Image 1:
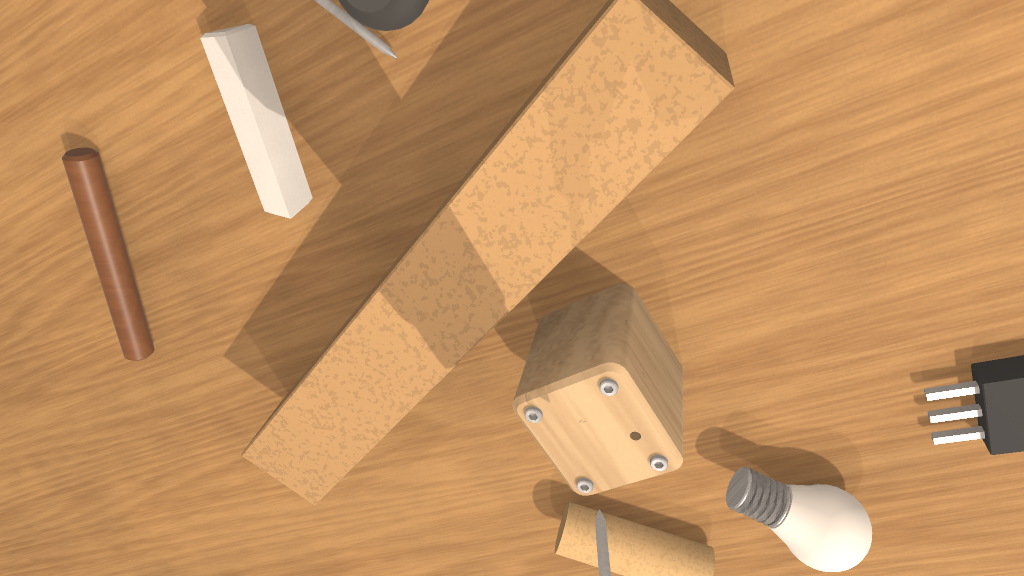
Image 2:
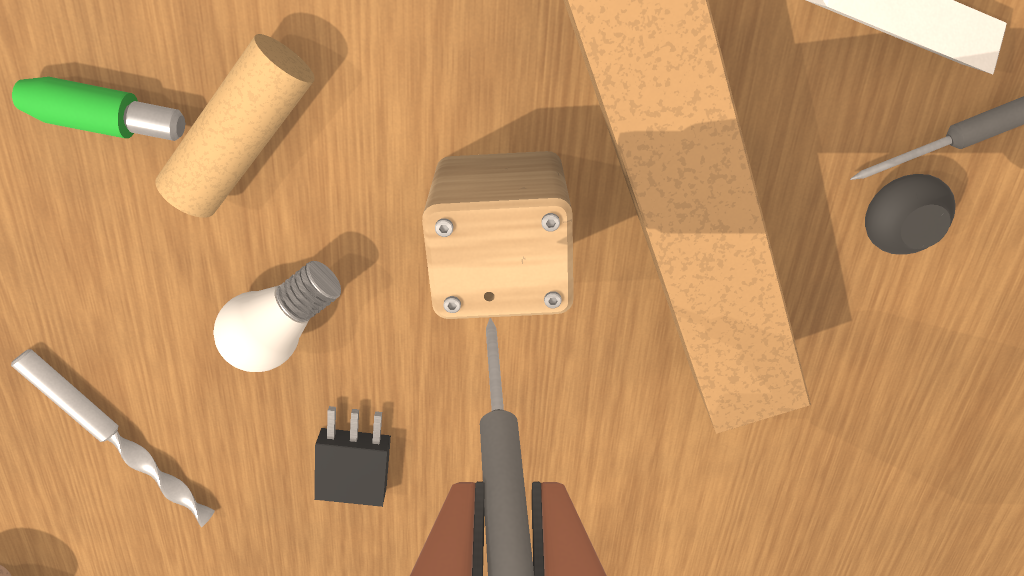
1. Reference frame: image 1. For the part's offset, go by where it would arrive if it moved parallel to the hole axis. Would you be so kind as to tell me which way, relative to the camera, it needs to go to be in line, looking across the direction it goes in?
Toward the camera

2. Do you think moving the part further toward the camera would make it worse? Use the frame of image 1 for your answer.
No

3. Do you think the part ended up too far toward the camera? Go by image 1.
No

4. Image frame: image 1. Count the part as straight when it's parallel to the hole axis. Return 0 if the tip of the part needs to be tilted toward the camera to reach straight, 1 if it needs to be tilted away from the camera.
0

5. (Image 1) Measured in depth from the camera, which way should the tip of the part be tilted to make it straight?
Toward the camera

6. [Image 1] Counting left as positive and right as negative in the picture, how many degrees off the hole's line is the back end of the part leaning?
-8°

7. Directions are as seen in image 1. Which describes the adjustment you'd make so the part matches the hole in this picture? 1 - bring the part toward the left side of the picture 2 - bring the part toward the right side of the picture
2

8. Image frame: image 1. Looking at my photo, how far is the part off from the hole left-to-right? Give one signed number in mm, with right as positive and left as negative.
-7 mm

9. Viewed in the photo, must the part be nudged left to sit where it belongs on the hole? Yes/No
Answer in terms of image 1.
No
